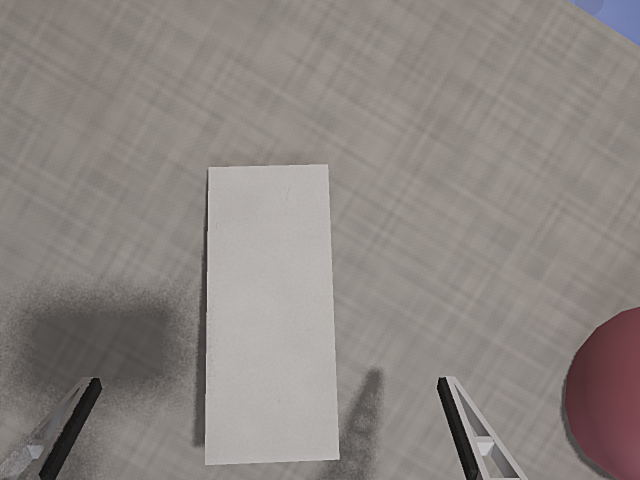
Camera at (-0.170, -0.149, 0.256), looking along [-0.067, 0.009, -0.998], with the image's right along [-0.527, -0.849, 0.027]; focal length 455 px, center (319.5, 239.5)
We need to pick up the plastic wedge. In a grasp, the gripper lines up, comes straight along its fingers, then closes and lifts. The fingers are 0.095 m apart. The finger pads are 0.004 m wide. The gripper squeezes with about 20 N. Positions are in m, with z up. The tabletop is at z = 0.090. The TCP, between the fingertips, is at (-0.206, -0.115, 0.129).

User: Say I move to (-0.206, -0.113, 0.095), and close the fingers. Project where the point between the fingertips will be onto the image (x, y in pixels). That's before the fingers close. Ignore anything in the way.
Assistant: (274, 351)

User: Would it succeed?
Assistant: Yes.
